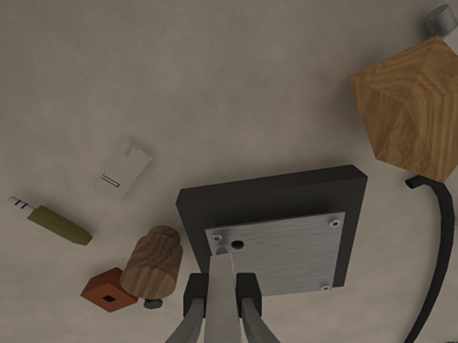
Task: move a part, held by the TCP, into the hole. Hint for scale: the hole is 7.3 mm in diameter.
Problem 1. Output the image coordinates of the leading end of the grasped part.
(222, 252)

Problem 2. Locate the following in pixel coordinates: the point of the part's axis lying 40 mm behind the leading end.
(223, 315)

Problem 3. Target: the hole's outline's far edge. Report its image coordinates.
(237, 249)

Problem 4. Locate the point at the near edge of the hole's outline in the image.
(237, 240)

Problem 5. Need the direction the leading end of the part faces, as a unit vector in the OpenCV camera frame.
[-0.04, -0.14, 0.99]

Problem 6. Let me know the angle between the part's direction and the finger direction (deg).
7°

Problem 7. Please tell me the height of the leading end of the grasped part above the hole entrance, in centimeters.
0.30 cm

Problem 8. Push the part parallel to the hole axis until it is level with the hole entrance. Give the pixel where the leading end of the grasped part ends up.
(222, 248)

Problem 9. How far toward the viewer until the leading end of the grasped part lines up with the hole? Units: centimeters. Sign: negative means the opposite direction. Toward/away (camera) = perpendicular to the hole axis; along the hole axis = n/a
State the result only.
0.22

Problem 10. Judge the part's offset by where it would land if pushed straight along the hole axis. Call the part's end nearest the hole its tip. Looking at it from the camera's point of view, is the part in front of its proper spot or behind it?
behind

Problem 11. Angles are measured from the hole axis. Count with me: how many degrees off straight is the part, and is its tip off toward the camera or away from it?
21 degrees, away from the camera.

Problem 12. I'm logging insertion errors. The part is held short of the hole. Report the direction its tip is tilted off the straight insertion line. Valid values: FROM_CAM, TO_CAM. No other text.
FROM_CAM

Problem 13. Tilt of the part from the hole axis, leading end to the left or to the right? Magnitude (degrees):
Left, 2°
